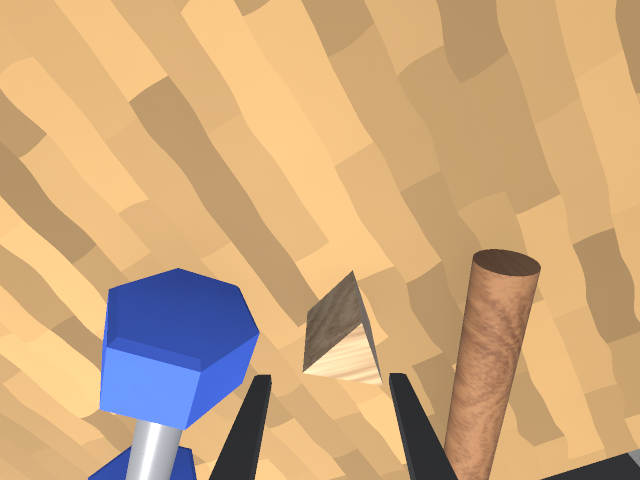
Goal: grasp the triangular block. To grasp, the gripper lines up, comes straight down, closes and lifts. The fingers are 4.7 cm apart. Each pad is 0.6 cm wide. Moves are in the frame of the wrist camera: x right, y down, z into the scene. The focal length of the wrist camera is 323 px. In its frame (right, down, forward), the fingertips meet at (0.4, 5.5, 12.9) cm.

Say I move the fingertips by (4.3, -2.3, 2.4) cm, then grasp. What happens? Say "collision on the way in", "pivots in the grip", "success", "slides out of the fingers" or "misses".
collision on the way in
